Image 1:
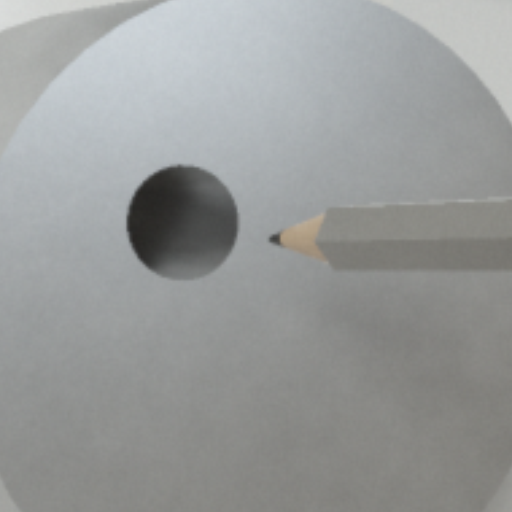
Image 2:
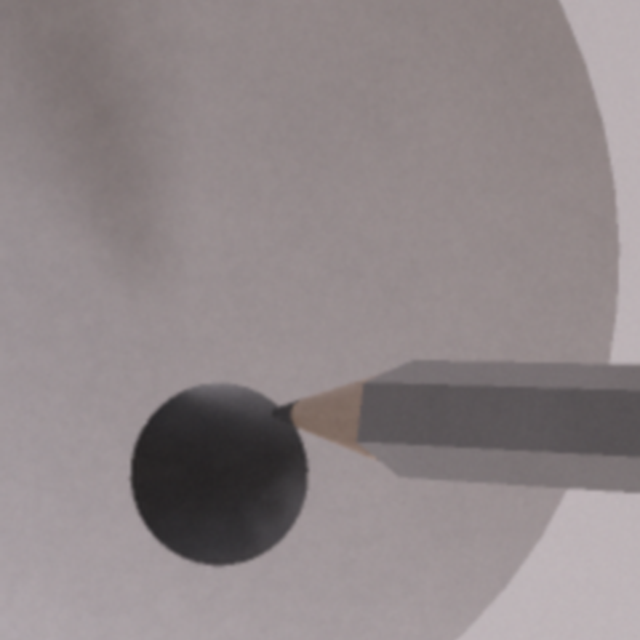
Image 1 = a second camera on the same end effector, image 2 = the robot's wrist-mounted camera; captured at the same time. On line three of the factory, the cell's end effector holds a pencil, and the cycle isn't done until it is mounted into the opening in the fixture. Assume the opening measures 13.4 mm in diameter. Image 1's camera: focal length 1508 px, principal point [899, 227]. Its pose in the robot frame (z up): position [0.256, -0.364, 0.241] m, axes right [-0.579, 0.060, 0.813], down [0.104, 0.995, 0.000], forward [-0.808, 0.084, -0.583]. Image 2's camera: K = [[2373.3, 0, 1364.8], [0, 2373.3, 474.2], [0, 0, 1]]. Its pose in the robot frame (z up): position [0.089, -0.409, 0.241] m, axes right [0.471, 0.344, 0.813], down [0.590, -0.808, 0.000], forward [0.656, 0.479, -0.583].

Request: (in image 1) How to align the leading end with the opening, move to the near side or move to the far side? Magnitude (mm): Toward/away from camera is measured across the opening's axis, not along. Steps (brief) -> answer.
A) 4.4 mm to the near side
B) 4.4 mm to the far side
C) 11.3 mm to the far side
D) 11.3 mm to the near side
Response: Image 1: leading end at [271, 239], opening at [184, 222]
Image 2: leading end at [276, 412], opening at [222, 474]
Let g be the gap along the axis, d the offset away from image 1's camera, and s the offset downward in image 1
s ≈ 1.9 mm
In image 1 it looks 9.0 mm out along the axis: 0.48 g + 0.87 d - 0.01 s = 9.0
In image 2 it looks 3.4 mm out along the axis: 0.48 g - 0.65 d + 0.59 s = 3.4
Solving: g = 10.8 mm, d = 4.4 mm
=> A
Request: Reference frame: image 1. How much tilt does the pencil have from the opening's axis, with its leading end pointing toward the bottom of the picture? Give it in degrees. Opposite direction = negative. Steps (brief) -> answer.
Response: Leading end at [271, 239]
30 mm back along its center line: [429, 235]
If it were straight, that would be at [439, 240]
The difference has a component of 4.9 px toward the top of the picture
At about 9.82 px/mm, that's 4.9 / 9.82 = 0.5 mm
Its tail end leans asin(0.5 / 30) = 1° that way, so its leading end points toward the bottom of the picture
=> 1
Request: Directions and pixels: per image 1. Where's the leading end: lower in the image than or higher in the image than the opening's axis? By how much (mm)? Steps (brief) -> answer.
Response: Leading end at [271, 239], opening at [184, 222]
Gap along the axis ≈ 10.7 mm
Pushed straight in, it lands at [219, 238]
Its miss has a component of 15.9 px toward the bottom of the picture
Scale that way ≈ 8.57 px/mm
Offset = 15.9 / 8.57 = 1.9 mm
=> Lower, 1.9 mm
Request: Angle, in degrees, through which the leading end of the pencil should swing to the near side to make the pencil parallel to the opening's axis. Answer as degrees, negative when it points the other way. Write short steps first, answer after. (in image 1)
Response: If it were straight, the pencil would be seen about 32° from end-on
It's seen about 29° from end-on
Its tail end leans 32 - 29 = 3° to the near side, so its leading end points to the far side
=> 3
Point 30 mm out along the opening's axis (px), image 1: [339, 222]
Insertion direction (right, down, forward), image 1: [-0.81, 0.00, 0.58]
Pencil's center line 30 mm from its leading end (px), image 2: [547, 424]
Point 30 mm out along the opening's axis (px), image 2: [465, 474]
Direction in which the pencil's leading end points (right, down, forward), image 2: [-0.82, -0.04, 0.57]
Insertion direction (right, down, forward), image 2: [-0.81, 0.00, 0.58]
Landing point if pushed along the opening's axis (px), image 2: [195, 415]
